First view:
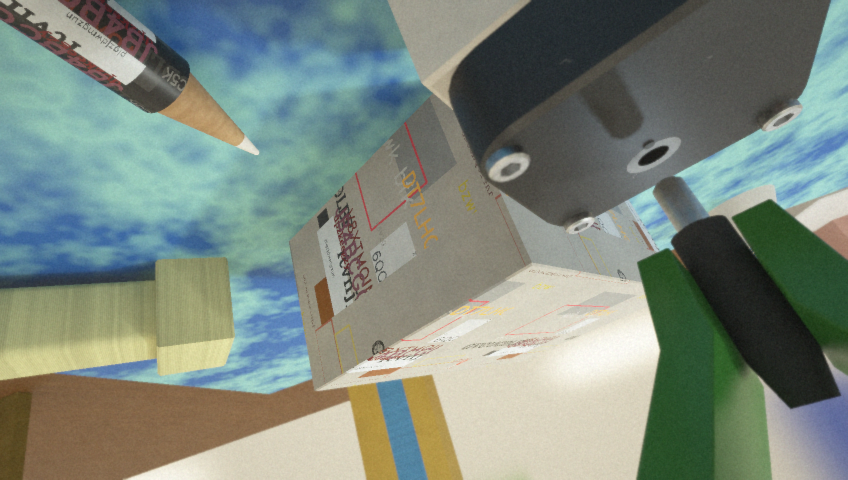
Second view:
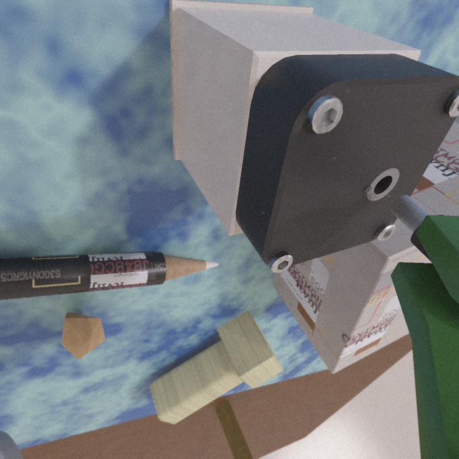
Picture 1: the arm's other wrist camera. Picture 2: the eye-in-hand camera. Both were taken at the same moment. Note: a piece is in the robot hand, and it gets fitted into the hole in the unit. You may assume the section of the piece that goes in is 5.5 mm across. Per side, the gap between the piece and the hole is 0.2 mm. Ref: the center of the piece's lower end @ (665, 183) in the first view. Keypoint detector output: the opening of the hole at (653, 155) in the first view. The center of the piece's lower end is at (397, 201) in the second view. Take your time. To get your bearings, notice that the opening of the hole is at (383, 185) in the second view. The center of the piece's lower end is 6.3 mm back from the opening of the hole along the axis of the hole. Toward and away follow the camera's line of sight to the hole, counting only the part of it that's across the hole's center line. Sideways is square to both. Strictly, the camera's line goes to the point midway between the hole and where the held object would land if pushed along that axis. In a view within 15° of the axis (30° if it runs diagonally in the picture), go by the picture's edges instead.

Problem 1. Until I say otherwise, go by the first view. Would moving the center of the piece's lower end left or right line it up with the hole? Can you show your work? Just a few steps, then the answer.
Tip at (665, 183), hole at (653, 155)
Gap along the axis ≈ 6.3 mm
Pushed straight in, it lands at (647, 157)
Its miss has a component of 5.3 px left
Scale that way ≈ 5.95 px/mm
Offset = 5.3 / 5.95 = 0.9 mm
Answer: right
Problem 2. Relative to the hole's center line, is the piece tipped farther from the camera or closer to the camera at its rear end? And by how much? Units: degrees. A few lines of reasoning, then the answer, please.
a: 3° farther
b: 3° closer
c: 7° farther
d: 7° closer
If it were straight, the piece would be seen about 71° from end-on
It's seen about 64° from end-on
Its rear end leans 71 - 64 = 7° closer to the camera, so its tip points farther from the camera
Answer: d
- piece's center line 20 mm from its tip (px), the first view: (729, 276)
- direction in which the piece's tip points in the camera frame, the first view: [-0.21, -0.82, 0.53]
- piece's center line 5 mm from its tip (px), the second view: (410, 213)
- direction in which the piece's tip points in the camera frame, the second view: [-0.30, -0.66, 0.69]
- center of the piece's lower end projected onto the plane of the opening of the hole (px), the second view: (379, 188)
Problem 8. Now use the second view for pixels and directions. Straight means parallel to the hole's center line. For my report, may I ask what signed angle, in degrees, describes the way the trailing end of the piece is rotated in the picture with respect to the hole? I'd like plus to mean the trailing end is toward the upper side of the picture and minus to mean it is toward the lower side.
-4°
